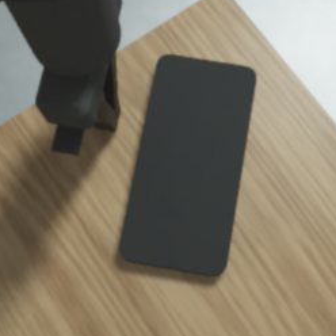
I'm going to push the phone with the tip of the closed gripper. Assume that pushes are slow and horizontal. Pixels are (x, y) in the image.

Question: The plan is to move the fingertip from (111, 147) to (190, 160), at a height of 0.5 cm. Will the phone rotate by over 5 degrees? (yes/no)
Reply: no
